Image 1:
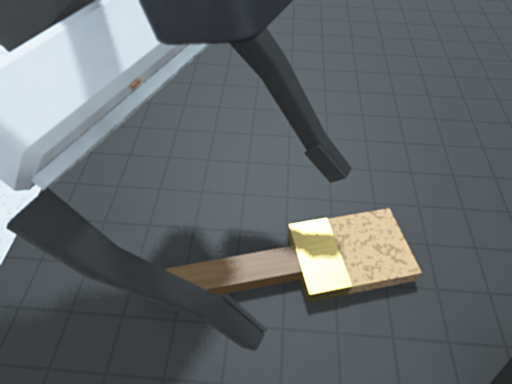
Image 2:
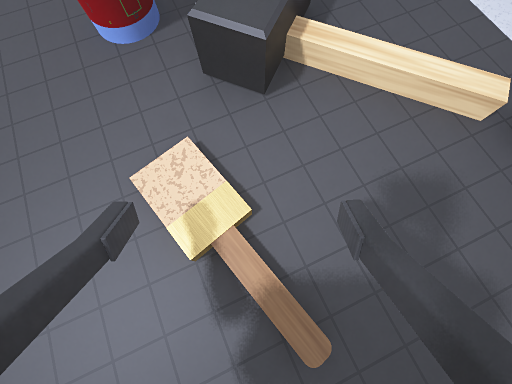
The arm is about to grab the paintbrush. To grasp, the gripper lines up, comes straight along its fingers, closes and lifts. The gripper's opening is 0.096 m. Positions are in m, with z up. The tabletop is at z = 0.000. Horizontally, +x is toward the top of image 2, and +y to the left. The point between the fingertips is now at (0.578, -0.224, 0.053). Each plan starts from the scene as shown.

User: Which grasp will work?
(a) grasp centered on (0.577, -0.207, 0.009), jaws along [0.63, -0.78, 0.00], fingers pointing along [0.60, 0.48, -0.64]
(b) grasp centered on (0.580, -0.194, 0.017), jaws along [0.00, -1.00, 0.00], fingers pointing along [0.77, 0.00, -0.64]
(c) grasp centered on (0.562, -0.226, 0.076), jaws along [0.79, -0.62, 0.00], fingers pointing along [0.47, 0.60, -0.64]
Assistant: (a)

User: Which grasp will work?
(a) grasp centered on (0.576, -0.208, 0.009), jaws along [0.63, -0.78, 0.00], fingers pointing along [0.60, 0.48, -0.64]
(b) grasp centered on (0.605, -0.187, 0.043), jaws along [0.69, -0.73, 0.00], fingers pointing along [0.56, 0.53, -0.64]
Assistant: (a)

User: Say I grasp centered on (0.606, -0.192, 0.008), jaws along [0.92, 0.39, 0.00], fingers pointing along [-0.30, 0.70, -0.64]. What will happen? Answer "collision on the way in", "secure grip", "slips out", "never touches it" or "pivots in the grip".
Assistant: collision on the way in
